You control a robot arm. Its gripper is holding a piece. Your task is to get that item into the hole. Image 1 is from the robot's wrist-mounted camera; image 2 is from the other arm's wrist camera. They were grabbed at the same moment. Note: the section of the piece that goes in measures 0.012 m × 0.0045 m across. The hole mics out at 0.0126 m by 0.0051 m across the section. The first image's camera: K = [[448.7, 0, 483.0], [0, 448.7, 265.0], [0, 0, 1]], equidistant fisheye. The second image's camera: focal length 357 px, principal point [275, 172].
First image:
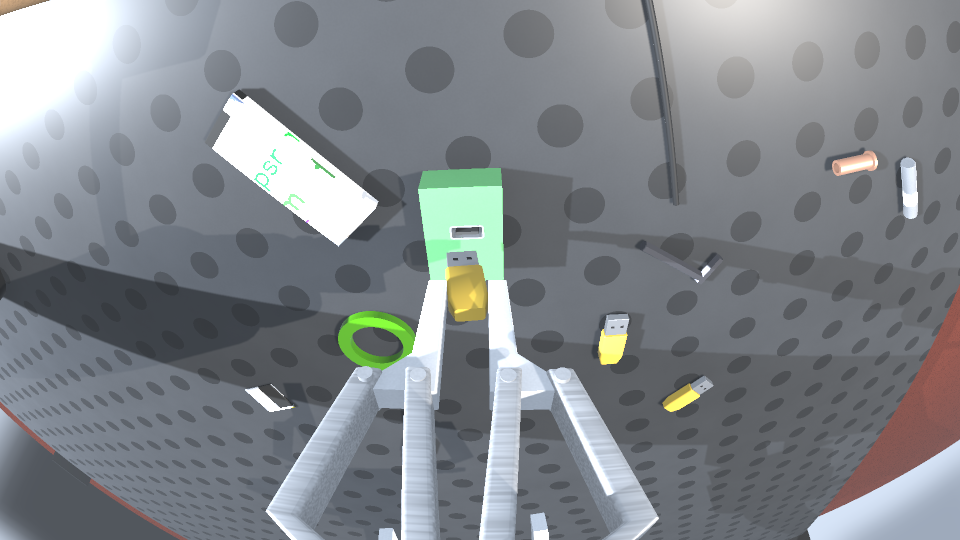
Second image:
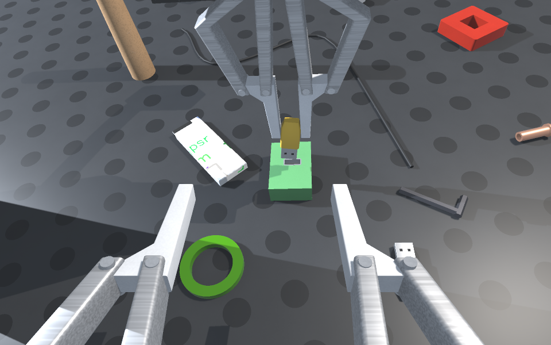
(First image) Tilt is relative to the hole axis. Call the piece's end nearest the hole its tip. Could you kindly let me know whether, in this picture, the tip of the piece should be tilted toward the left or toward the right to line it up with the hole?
The tip should be tilted toward the right.
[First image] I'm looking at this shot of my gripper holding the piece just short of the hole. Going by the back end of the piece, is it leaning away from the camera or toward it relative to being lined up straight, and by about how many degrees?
Toward the camera, 5°
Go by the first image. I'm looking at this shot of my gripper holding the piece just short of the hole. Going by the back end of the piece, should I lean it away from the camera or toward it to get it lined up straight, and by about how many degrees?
Away from the camera, 5°
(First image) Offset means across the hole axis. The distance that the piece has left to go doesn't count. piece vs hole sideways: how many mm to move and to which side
1.6 mm, right
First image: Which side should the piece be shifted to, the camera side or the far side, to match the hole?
The camera side, 4.1 mm.
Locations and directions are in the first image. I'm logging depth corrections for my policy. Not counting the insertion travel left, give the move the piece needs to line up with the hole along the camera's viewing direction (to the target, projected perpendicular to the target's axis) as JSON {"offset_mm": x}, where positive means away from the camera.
{"offset_mm": -4.1}
